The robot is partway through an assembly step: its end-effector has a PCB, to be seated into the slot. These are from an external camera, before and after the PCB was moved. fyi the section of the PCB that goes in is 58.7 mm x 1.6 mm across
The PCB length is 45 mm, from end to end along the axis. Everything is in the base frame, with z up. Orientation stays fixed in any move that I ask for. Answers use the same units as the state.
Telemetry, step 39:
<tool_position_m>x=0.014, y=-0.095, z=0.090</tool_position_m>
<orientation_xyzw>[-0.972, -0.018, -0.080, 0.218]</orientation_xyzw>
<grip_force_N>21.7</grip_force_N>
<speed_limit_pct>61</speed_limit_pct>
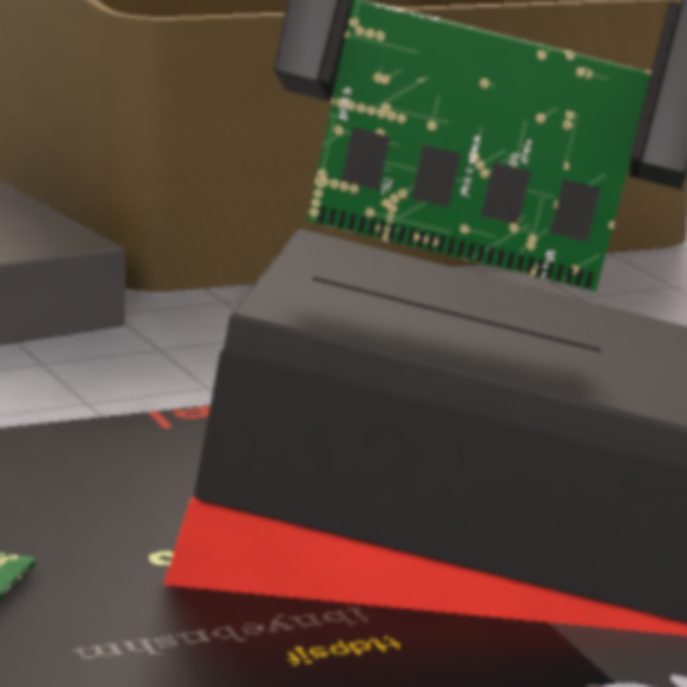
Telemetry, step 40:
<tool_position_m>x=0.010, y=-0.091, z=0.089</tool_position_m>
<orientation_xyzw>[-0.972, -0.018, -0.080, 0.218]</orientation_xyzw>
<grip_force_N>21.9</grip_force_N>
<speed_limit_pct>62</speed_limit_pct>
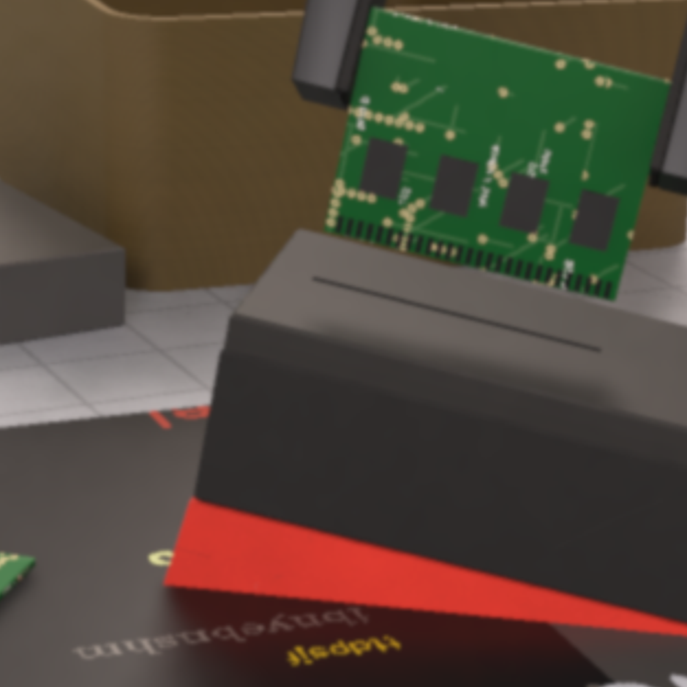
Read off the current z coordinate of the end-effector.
0.089
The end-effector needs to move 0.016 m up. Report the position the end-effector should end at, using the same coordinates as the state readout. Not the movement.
x=0.010, y=-0.091, z=0.105
